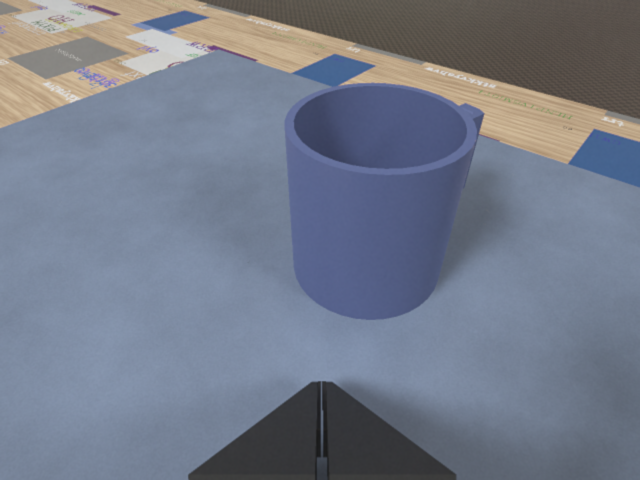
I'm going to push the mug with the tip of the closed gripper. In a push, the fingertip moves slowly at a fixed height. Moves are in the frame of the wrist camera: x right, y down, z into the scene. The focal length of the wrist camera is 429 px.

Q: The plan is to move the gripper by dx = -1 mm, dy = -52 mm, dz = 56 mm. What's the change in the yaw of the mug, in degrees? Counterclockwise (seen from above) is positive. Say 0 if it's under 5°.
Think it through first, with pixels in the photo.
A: The push goes from (321, 392) to (319, 244).
In the photo, it goes mostly up.
The center of mass is at (380, 205). Projected to the push's height, it's at (376, 238).
The push's line passes left of the center of mass.
Pushing up, left of the center of mass, turns it clockwise.
Answer: -27
